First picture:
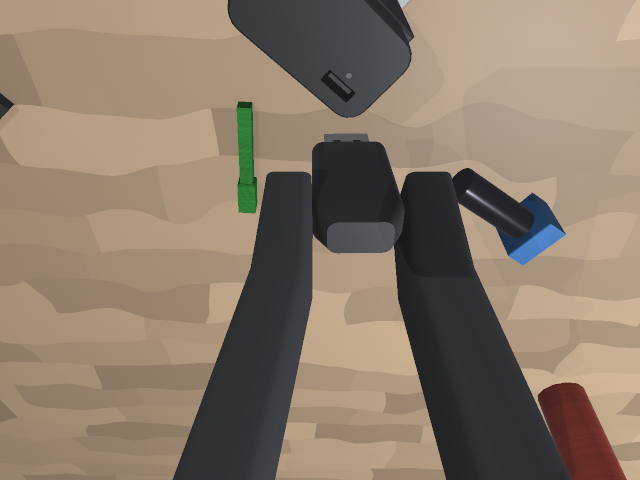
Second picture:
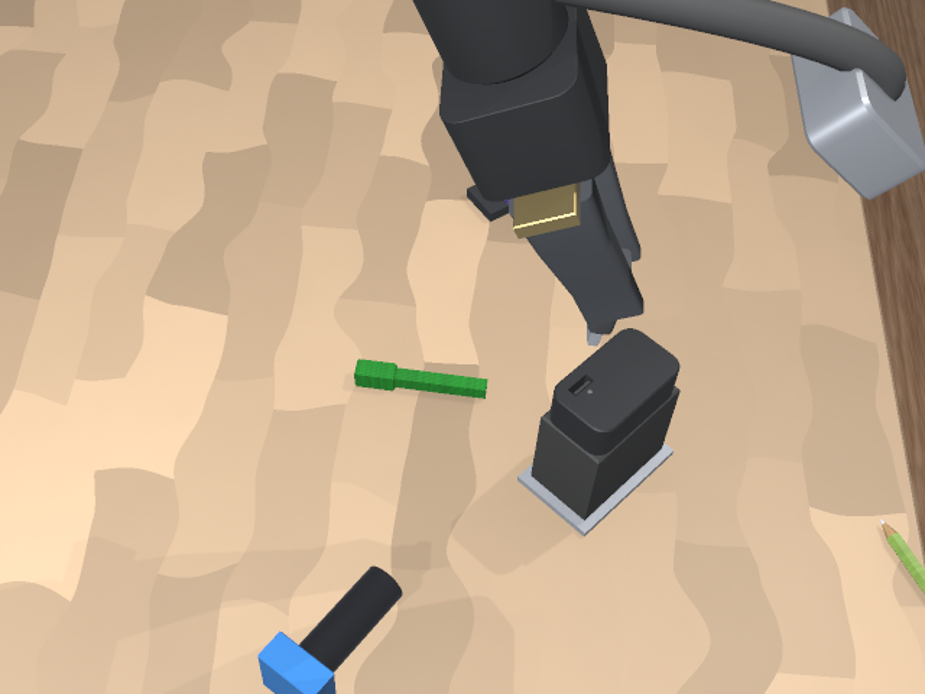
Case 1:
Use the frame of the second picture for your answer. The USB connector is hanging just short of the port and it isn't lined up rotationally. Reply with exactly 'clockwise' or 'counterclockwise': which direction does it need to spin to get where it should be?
clockwise
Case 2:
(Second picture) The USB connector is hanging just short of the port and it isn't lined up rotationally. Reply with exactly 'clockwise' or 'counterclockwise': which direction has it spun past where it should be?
counterclockwise
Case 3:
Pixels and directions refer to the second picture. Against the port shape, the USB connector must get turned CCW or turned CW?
CW
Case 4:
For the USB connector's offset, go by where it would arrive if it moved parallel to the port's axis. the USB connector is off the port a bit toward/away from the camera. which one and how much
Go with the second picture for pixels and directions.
toward, 0.9 mm
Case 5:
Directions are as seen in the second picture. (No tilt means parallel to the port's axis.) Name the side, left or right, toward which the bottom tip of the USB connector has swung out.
left
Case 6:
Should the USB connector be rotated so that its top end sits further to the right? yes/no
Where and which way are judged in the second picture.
no
